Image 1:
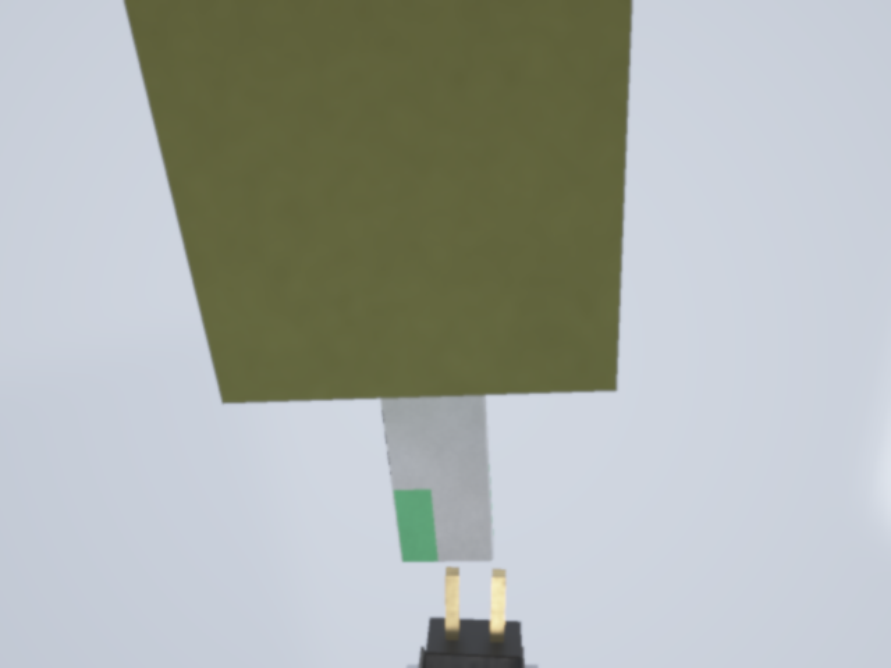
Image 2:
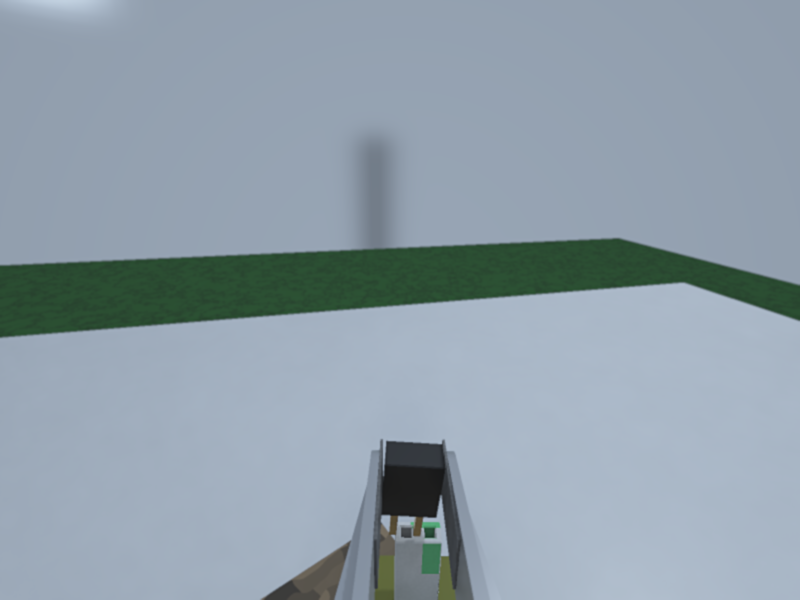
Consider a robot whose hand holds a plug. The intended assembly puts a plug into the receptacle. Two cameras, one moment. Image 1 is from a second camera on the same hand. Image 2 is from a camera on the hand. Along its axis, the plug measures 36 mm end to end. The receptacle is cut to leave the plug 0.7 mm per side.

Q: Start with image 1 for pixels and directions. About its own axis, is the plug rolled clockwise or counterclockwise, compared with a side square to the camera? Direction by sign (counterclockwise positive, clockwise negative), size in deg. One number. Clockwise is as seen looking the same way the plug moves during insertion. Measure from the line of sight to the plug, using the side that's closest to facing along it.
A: 1
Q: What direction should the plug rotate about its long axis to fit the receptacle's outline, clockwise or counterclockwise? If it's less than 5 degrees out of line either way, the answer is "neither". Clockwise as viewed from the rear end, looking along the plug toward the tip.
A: neither
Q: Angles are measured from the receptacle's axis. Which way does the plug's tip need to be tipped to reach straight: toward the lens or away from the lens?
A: Toward the lens, by 4°.
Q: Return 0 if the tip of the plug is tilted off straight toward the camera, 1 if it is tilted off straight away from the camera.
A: 1
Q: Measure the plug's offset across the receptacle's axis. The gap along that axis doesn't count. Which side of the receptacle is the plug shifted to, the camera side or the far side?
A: The camera side, 3.1 mm.
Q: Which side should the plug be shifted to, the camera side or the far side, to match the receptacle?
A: The far side, 3.1 mm.
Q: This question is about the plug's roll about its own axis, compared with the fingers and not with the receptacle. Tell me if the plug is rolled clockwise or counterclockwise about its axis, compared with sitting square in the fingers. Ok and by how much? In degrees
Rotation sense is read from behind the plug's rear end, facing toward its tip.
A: 0 degrees
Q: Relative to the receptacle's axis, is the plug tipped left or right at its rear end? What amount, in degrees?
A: left, 4 degrees
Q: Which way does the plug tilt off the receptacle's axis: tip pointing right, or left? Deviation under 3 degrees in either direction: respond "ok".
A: right
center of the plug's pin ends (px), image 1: (475, 572)
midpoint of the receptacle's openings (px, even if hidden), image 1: (448, 547)
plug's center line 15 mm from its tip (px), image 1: (474, 639)
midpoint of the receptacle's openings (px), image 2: (418, 531)
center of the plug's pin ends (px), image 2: (404, 532)
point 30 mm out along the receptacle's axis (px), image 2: (420, 463)
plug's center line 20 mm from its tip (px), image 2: (410, 491)
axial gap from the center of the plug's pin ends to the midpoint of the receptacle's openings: 3.2 mm
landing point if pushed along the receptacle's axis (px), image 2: (404, 538)
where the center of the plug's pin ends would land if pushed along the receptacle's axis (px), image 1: (474, 558)
